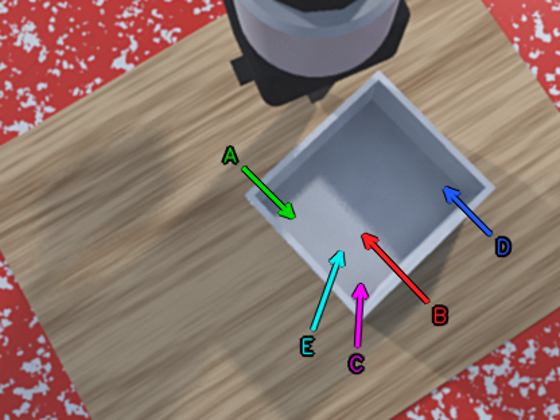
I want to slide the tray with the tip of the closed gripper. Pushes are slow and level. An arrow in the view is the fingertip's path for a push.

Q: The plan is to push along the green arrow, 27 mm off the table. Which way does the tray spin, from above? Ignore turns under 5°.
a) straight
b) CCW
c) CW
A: b
